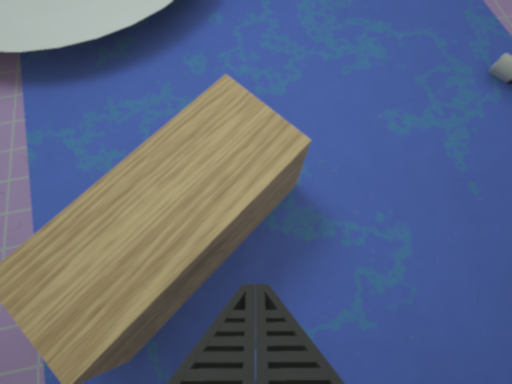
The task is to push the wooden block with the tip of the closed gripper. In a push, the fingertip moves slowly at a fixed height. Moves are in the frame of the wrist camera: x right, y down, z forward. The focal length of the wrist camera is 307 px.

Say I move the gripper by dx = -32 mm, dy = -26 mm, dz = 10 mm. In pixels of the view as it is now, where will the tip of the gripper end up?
(177, 224)

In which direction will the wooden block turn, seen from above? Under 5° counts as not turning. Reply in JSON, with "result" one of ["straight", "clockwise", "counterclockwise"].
{"result": "straight"}
